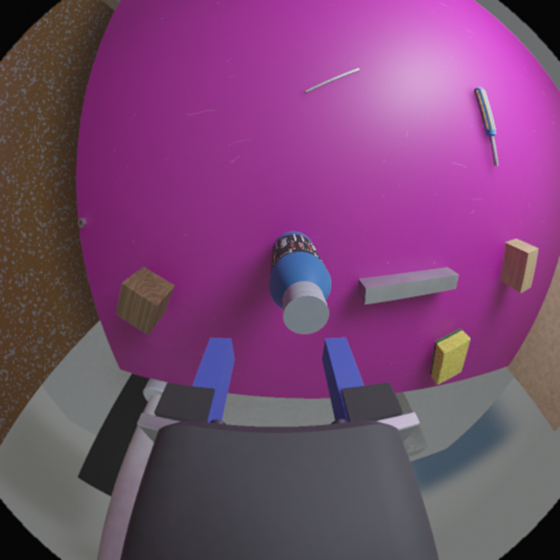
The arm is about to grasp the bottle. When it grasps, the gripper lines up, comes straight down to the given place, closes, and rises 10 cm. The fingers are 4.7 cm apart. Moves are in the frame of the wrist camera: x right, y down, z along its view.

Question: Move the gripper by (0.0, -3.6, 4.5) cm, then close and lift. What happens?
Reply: A finger hits the bottle on the way in.

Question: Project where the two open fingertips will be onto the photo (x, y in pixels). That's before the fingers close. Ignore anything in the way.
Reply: (245, 280) and (311, 280)
